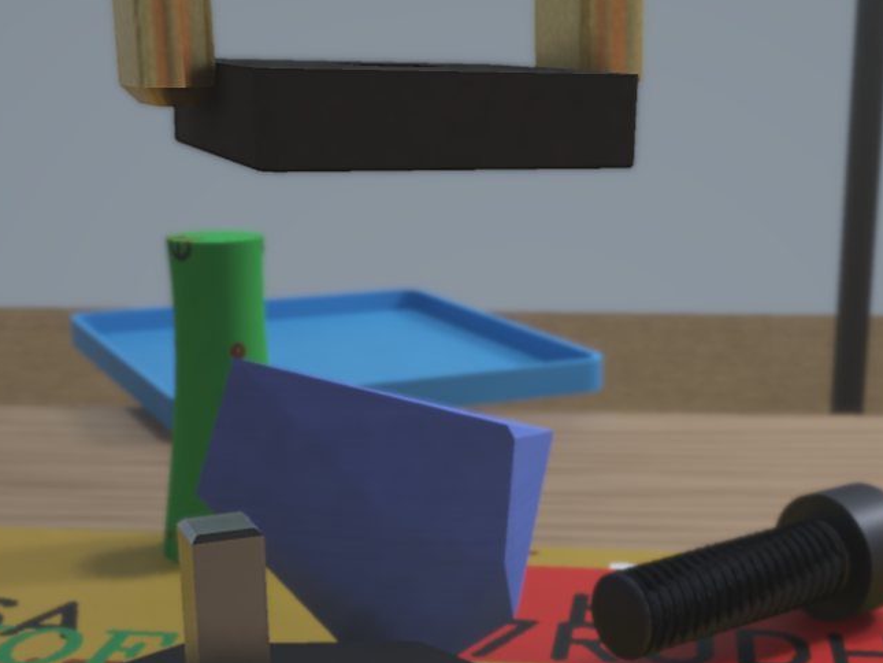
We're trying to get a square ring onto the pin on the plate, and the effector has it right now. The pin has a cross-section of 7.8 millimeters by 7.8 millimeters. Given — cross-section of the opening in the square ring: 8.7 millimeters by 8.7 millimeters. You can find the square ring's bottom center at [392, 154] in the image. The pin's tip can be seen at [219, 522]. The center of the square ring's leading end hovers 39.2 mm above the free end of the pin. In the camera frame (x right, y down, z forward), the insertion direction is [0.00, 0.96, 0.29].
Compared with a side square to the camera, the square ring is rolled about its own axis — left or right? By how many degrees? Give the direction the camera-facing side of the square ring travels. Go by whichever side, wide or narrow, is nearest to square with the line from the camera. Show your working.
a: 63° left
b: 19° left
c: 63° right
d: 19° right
Across its bottom, its midline runs from [210, 155] to [558, 153]
Square to the camera, that would run from [206, 150] to [574, 158]
So it's rolled about 19° right
=> d
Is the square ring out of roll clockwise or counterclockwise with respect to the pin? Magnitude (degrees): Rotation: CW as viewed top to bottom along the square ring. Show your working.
Across its bottom, its midline runs from [210, 155] to [558, 153]
Matched to the pin, that would run from [210, 155] to [558, 153]
So it's rolled about 0°
=> 0°
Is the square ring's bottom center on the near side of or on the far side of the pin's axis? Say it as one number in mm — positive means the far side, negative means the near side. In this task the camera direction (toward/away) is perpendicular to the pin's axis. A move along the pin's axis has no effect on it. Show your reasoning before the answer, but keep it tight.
Bottom at [392, 154], pin at [219, 522]
Gap along the axis ≈ 39.2 mm
Pushed straight on, it lands at [401, 528]
Its miss has a component of 13.7 px to the near side
Scale that way ≈ 2.86 px/mm
Offset = 13.7 / 2.86 = 4.8 mm
=> -4.8
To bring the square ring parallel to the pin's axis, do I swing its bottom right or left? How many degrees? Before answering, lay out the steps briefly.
Bottom at [392, 154]
10 mm back along its center line: [392, 49]
If it were straight, that would be at [390, 49]
The difference has a component of 2.4 px right
At about 10.27 px/mm, that's 2.4 / 10.27 = 0.2 mm
Its top leans asin(0.2 / 10) = 1° that way, so its bottom points left
=> 1° right
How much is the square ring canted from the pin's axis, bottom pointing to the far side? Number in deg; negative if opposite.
0
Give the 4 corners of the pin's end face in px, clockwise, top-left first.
[184, 518], [240, 511], [255, 527], [197, 534]
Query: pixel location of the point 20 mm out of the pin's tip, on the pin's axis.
[208, 340]
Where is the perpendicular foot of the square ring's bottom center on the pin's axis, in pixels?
[197, 152]
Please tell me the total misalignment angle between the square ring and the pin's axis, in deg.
1
